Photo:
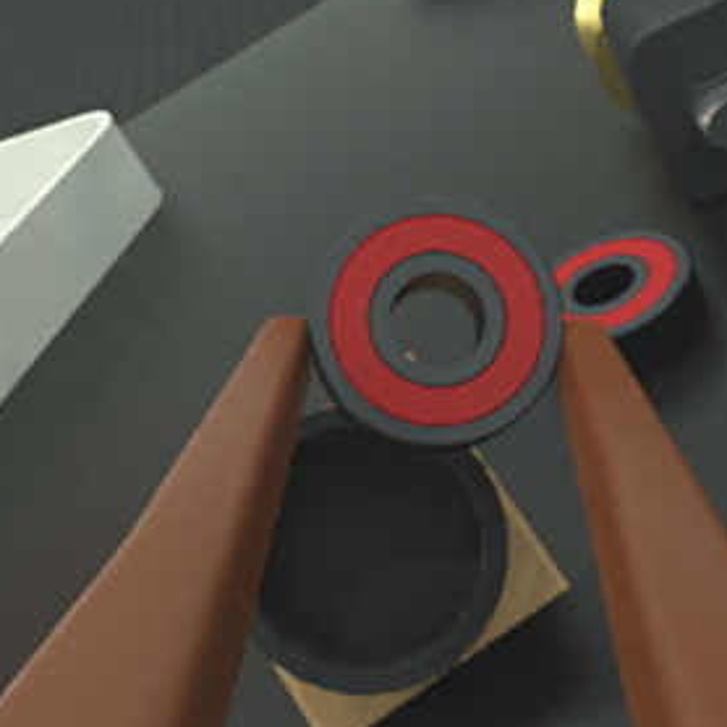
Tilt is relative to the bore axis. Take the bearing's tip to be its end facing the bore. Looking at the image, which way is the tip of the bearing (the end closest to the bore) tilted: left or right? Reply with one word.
left
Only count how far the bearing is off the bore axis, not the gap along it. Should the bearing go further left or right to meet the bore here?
left
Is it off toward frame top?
Yes
